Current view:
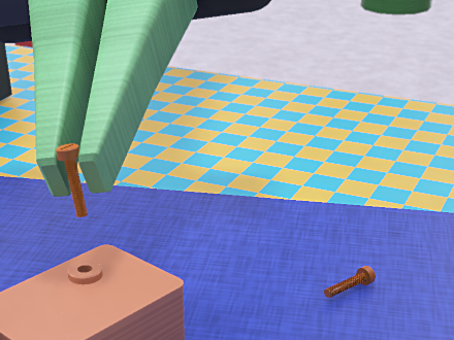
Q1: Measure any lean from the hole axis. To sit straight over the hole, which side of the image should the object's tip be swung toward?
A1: Left
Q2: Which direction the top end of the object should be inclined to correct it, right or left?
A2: It should be inclined to the right.
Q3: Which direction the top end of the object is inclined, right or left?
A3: It is inclined to the left.
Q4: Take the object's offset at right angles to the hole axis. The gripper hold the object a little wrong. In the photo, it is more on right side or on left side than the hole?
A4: Right side
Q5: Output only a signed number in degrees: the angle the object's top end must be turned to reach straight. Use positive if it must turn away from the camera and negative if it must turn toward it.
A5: -7
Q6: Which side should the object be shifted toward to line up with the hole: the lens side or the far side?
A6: the lens side
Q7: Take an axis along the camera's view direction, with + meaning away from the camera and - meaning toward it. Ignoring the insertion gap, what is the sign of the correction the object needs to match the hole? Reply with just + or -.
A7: -
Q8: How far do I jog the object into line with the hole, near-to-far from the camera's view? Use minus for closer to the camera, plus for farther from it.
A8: -3.7 mm
